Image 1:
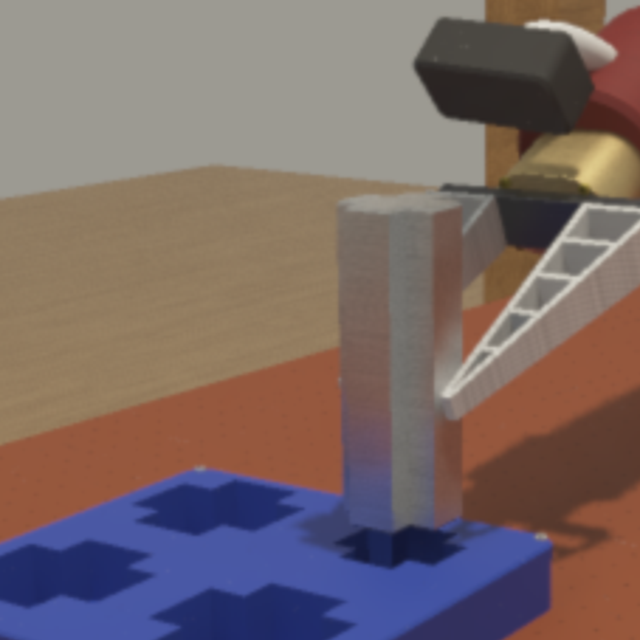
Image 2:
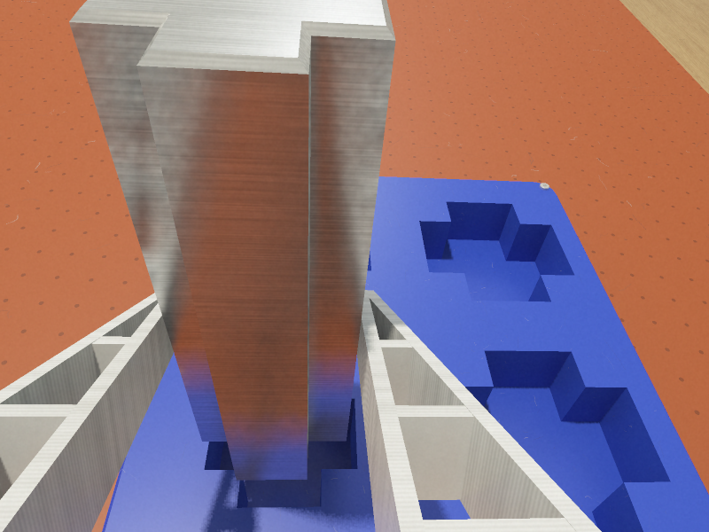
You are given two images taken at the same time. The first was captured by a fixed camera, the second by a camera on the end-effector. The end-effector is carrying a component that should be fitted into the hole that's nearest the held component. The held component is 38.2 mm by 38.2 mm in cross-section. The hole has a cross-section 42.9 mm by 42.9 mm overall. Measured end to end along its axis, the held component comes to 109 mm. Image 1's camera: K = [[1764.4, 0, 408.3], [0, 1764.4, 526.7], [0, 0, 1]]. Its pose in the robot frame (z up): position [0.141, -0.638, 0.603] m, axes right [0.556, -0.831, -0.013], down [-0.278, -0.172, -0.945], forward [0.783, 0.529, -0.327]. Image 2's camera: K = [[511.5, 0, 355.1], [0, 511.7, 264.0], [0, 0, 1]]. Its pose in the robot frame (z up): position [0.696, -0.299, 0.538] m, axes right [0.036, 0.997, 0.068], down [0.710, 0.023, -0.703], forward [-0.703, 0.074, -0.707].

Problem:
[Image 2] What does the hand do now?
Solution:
It's lined up and straight, so push it straight in.
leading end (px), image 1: [402, 516]
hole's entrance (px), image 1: [399, 545]
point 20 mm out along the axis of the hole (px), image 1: [398, 491]
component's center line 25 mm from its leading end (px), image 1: [401, 447]
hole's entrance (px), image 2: [284, 432]
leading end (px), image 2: [277, 413]
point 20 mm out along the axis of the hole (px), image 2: [281, 396]
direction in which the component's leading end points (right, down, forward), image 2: [-0.07, 0.70, 0.71]
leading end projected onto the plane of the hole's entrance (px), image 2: [278, 431]
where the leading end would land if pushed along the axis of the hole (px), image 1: [403, 546]
